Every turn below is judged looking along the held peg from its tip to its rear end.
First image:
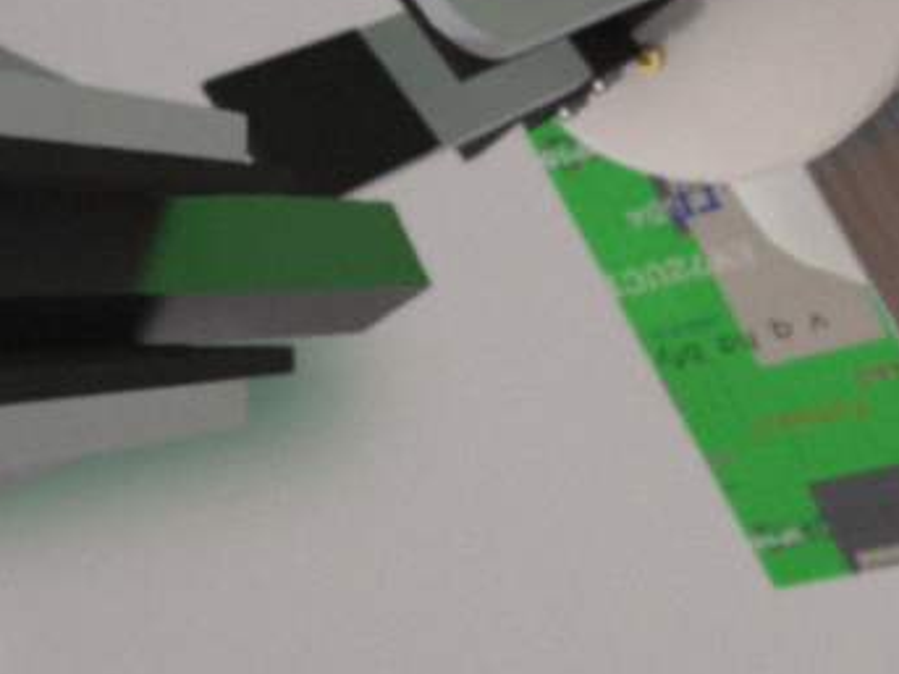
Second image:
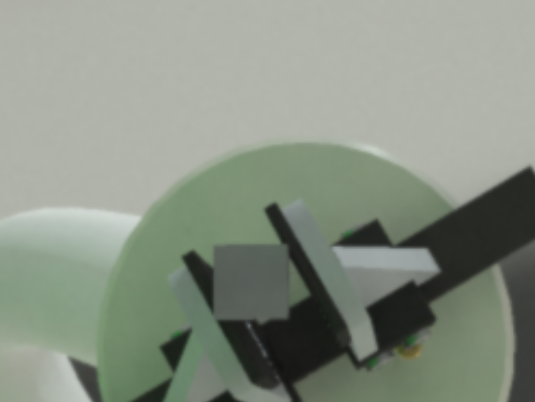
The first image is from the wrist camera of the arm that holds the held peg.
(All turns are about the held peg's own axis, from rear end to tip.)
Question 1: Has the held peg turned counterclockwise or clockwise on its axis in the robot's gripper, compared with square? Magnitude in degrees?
clockwise, 29.5°
